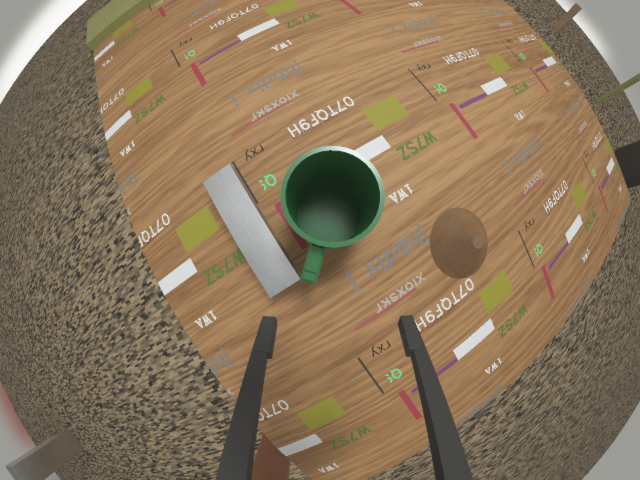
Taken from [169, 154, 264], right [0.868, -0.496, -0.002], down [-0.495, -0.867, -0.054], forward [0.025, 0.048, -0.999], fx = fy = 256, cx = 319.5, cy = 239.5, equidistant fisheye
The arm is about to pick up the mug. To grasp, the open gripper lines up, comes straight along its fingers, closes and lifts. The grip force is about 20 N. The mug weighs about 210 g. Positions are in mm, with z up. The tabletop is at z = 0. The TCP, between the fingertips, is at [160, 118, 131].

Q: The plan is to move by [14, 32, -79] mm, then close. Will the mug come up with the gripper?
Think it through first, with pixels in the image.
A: Open fingertips: [288, 255] and [367, 255]
Their height above the table: 52 mm
Way in: clear.
The fingers overlap it by 34 mm from their tips.
Width at the pads: 11 mm
Once gripped, the pads press on it head-on.
Weight: about 210 g
Center of mass: [328, 214]
The pads can hold that.
Answer: Yes.
